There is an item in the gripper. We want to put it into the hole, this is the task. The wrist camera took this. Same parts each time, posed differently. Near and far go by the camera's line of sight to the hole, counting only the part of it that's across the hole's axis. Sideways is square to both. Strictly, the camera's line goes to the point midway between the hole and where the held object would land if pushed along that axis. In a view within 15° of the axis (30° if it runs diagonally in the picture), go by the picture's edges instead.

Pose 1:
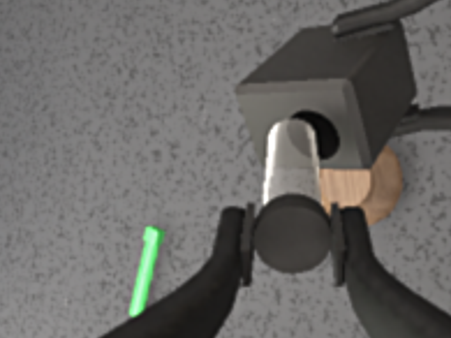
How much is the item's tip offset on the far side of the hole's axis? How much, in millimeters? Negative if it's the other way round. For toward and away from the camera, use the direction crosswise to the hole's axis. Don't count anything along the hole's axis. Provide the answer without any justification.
3.0

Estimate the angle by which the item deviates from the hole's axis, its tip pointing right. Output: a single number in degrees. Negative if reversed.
-14

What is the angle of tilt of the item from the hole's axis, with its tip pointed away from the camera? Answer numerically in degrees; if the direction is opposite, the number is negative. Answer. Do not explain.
27
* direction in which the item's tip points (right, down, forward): [0.06, -0.30, 0.95]

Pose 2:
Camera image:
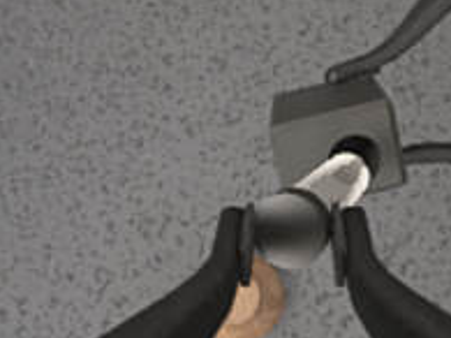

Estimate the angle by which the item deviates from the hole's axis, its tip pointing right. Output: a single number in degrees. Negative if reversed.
14

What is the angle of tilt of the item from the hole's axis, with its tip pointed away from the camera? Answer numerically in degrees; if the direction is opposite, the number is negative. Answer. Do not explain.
13
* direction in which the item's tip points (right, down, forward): [0.35, -0.08, 0.93]

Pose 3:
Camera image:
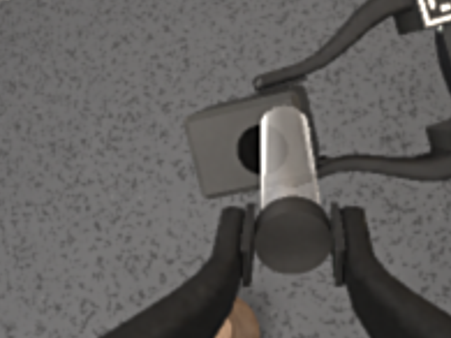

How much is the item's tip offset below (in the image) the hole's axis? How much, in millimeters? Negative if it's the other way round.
-9.9

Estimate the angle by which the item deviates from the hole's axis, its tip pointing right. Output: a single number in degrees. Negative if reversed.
-7

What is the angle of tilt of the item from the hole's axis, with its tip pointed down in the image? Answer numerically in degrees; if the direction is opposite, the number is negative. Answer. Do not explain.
-18
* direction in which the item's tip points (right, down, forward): [0.01, -0.38, 0.92]

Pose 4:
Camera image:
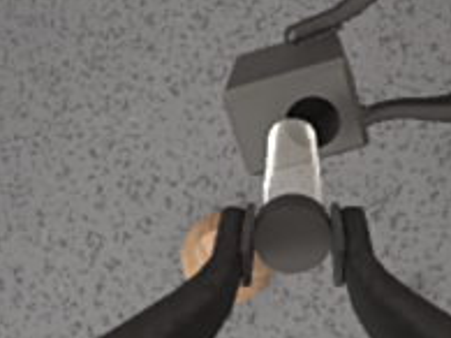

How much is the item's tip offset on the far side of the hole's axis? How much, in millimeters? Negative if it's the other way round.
1.3

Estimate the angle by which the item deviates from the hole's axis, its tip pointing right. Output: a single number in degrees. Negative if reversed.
0

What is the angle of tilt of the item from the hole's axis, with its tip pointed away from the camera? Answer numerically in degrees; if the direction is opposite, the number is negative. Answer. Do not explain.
0
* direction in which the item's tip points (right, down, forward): [0.06, -0.30, 0.95]

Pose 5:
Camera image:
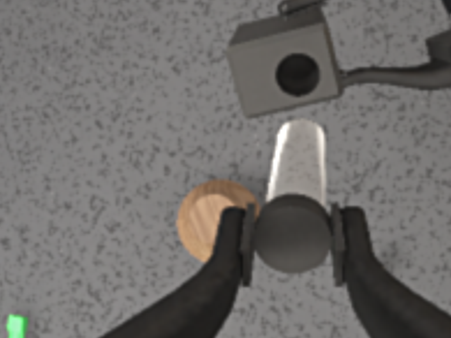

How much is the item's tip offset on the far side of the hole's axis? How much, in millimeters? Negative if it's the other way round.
3.9

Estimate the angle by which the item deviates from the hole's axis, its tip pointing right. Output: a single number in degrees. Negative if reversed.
3
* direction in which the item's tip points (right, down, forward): [0.10, -0.30, 0.95]

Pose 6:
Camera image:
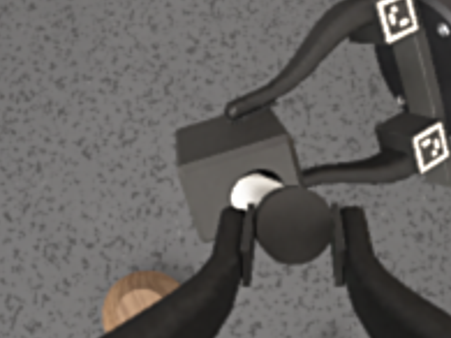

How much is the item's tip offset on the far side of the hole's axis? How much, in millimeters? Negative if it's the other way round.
-8.1

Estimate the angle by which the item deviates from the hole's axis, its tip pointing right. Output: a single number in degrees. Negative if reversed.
-6

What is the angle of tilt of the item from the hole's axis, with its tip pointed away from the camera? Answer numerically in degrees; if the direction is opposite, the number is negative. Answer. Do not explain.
15
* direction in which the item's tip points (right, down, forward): [-0.14, 0.05, 0.99]

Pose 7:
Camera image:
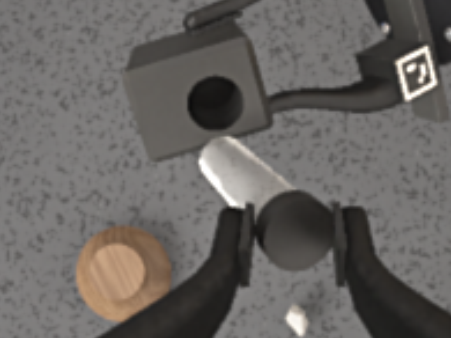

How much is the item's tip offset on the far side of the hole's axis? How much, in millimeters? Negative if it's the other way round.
12.3

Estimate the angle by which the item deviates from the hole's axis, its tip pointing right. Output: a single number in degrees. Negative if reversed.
-12

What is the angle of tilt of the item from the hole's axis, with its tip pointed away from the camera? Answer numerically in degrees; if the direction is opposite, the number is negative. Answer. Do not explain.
0
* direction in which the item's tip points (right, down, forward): [-0.33, -0.19, 0.92]
